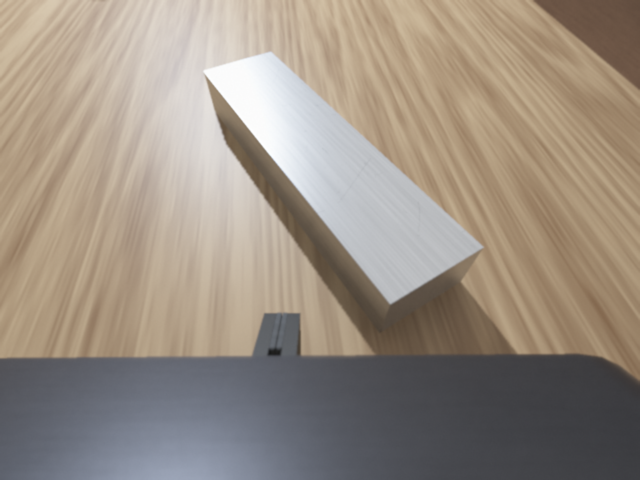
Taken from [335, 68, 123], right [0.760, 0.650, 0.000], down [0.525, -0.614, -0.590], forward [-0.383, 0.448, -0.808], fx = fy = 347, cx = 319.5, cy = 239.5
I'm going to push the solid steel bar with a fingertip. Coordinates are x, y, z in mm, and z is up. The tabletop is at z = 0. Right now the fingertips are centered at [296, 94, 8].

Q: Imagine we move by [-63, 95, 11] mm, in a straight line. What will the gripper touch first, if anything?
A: The solid steel bar

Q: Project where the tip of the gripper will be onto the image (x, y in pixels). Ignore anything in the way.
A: [323, 109]

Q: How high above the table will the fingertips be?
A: 19 mm
